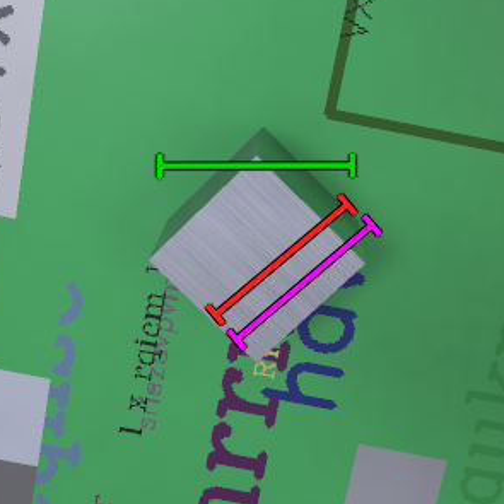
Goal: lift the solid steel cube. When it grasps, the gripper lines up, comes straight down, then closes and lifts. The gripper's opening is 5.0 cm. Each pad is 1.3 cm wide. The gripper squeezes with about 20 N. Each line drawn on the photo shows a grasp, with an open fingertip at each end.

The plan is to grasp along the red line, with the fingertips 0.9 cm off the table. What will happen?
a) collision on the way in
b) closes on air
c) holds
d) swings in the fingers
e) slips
c
